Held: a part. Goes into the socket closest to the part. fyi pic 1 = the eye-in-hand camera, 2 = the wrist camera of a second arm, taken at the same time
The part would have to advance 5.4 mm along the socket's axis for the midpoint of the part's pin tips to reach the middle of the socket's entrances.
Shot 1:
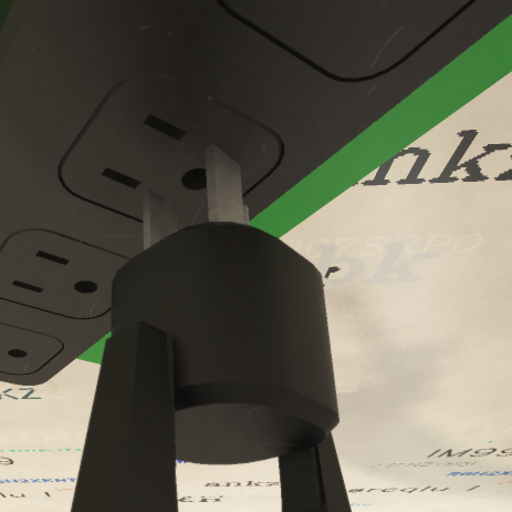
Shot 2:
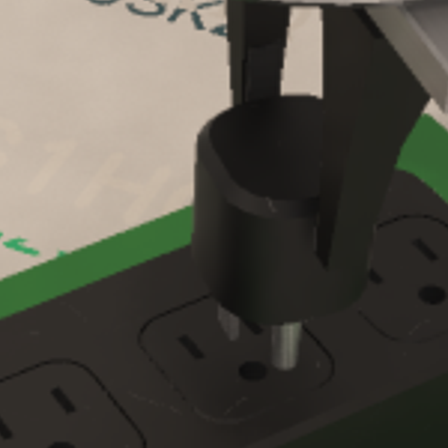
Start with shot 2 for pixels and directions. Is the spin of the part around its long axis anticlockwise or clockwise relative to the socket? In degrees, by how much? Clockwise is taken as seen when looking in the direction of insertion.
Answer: 12° clockwise
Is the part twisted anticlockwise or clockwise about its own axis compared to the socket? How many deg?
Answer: 12° clockwise
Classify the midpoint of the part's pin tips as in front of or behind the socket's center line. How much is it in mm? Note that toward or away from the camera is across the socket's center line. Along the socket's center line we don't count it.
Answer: 2.4 mm in front
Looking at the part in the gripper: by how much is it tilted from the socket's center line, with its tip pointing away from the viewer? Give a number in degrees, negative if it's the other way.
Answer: 0
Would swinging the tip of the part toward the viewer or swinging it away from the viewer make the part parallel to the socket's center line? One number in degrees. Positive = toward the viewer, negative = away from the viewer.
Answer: 0
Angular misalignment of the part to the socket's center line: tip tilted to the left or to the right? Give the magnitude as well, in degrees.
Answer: 0°
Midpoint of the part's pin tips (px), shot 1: (210, 193)
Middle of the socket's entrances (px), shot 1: (168, 166)
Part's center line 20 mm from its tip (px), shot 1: (217, 303)
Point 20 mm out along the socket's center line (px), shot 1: (172, 273)
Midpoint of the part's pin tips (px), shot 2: (271, 340)
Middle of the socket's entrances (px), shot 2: (235, 351)
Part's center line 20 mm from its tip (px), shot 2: (279, 251)
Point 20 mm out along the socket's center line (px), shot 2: (242, 265)
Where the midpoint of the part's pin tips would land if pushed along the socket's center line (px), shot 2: (269, 362)
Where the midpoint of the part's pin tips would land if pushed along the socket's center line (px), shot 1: (209, 165)
